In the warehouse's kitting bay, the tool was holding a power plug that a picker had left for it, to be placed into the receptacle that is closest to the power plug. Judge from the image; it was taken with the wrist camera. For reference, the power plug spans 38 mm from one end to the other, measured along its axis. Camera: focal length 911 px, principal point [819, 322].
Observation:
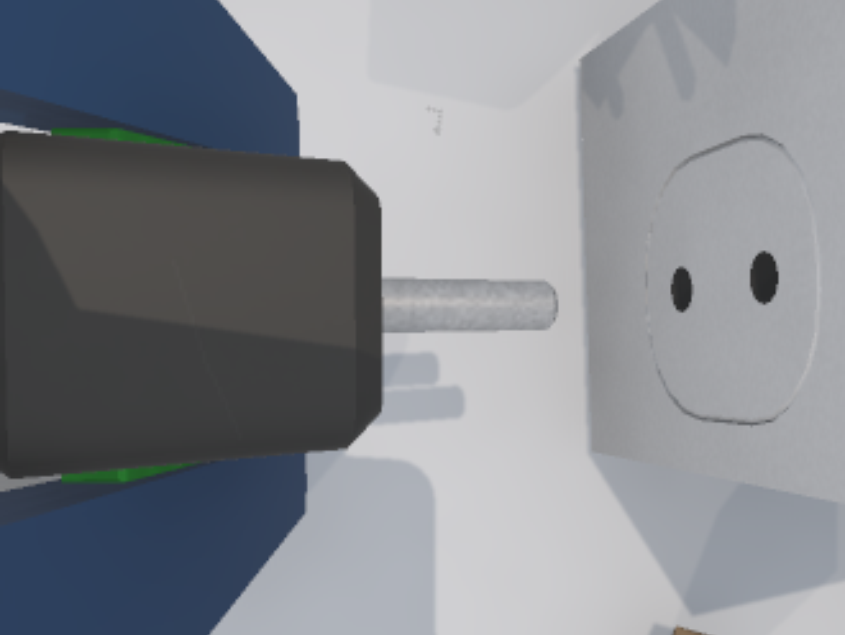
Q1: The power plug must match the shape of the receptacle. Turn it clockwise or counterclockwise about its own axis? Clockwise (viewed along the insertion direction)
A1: counterclockwise
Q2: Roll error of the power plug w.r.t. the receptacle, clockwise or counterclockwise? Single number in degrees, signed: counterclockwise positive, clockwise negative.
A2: -3
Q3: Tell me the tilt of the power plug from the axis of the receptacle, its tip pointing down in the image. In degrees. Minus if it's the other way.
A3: +1
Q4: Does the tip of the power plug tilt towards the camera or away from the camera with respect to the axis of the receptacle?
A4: away
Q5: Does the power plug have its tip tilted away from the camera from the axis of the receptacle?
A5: yes
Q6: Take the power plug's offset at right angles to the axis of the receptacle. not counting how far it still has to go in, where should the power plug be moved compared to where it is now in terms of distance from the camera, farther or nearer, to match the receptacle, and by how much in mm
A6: farther, 2.1 mm
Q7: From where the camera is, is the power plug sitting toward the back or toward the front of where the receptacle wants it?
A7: front
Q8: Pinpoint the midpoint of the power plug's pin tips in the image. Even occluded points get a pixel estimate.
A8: [511, 305]
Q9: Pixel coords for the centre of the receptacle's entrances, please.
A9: [719, 284]
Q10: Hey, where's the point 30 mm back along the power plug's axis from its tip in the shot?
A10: [124, 305]
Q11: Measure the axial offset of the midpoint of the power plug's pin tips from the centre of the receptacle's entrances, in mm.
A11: 24.4 mm
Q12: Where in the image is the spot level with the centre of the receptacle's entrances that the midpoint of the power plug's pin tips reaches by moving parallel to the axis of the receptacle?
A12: [728, 303]
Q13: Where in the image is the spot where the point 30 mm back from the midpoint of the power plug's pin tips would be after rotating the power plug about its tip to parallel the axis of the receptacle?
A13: [124, 308]
